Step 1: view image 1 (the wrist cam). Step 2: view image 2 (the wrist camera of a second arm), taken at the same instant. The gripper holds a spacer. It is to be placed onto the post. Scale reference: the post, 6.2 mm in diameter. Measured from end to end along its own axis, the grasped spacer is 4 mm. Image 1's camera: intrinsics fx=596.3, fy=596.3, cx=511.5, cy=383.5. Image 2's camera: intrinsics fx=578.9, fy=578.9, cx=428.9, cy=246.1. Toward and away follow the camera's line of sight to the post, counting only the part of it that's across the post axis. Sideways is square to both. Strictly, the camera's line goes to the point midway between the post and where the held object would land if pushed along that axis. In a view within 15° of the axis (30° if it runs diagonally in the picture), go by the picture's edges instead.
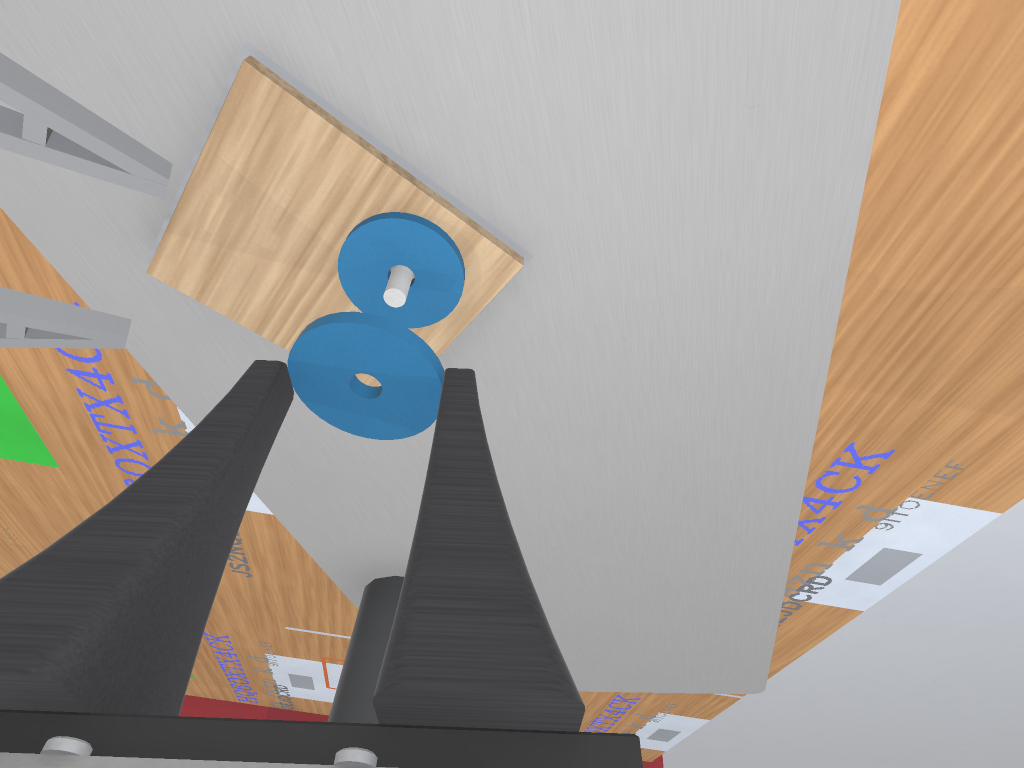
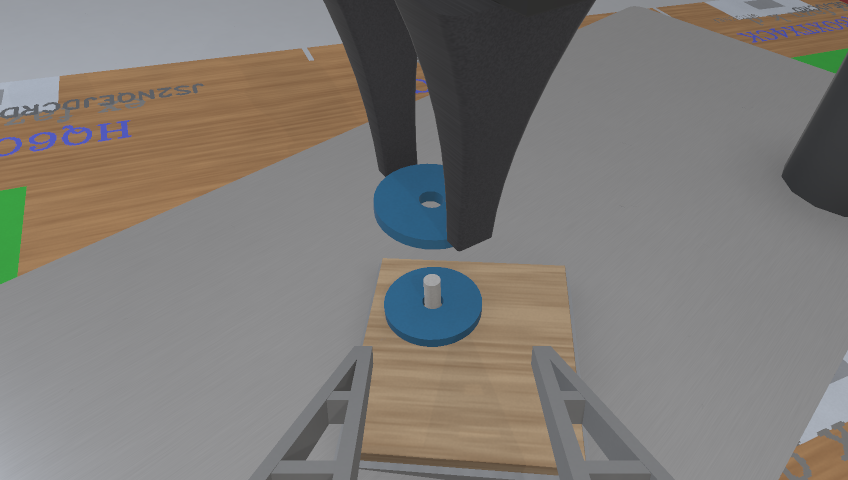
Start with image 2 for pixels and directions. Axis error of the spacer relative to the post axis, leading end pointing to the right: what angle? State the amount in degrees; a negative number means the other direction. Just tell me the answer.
-4
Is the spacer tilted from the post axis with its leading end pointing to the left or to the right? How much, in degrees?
left, 4 degrees
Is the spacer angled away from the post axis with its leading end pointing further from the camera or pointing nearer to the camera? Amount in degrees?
further, 4 degrees
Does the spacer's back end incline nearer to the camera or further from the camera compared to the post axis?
nearer
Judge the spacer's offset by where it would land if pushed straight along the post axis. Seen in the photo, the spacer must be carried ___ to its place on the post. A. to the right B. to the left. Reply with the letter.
B
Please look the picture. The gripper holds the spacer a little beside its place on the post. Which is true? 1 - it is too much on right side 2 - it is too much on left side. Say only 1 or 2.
1
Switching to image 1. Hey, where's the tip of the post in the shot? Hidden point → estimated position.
[394, 298]
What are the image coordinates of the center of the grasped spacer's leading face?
[371, 374]
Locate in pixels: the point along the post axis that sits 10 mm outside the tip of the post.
[388, 318]
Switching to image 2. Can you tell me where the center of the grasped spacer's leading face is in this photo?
[430, 209]
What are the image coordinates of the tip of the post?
[431, 280]
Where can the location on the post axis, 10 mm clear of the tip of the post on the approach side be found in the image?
[430, 260]
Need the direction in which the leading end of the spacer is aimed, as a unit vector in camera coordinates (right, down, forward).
[-0.04, 0.70, 0.72]
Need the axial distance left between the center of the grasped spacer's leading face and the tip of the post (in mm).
32.5 mm
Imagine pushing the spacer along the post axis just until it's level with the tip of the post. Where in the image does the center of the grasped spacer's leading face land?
[433, 279]
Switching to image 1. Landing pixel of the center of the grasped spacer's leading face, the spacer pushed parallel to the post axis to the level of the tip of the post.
[394, 300]
